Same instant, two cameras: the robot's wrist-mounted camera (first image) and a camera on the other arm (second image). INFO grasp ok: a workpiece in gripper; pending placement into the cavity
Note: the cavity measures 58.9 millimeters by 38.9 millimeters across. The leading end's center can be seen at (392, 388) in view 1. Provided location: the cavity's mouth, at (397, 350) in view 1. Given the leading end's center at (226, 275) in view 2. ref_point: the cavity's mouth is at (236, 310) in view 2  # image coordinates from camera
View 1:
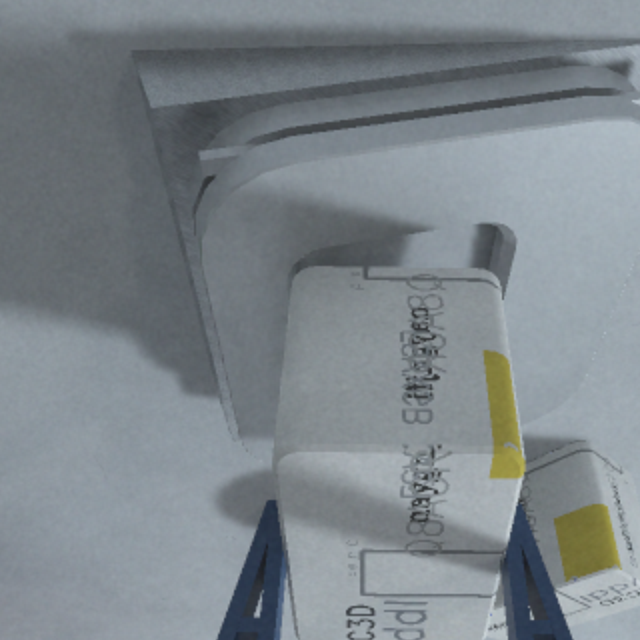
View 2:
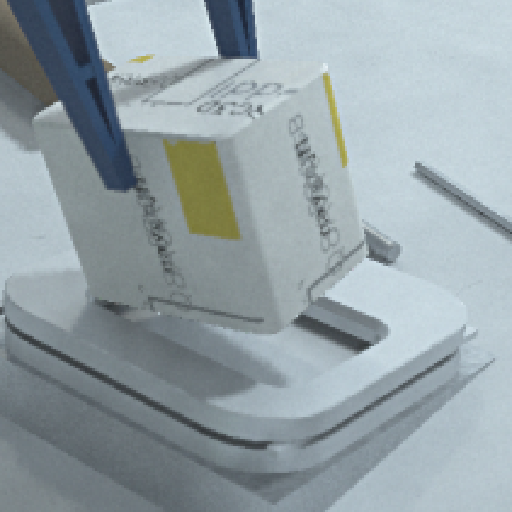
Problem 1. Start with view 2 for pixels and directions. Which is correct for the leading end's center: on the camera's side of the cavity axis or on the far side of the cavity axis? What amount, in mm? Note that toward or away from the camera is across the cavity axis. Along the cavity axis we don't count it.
Camera's side, 2.1 mm
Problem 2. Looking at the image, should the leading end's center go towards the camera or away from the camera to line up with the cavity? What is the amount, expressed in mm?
Away, 2.1 mm
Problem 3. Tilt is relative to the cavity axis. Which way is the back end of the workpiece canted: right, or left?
It's canted left.
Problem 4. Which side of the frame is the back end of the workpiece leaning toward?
Left
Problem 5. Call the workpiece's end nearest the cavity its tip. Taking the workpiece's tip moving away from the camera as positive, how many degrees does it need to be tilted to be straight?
-4°
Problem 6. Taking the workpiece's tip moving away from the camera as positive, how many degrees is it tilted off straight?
4°
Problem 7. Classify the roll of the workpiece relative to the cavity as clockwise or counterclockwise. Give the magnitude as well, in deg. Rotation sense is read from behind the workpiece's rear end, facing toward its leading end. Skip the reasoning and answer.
0°
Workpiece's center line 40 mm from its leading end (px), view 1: (394, 547)
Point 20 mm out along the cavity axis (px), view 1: (421, 430)
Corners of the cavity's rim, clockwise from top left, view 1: (296, 260), (511, 226), (468, 414), (311, 443)
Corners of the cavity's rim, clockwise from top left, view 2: (83, 292), (196, 247), (390, 328), (284, 388)
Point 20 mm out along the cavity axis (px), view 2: (242, 229)
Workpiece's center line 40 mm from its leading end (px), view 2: (179, 109)
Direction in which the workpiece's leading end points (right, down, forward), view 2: [0.23, 0.85, 0.48]
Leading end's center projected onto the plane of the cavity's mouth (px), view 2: (223, 313)
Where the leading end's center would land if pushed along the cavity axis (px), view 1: (381, 350)
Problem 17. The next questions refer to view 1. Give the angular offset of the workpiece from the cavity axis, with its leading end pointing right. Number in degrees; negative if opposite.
11
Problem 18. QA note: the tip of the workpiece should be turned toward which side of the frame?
Left
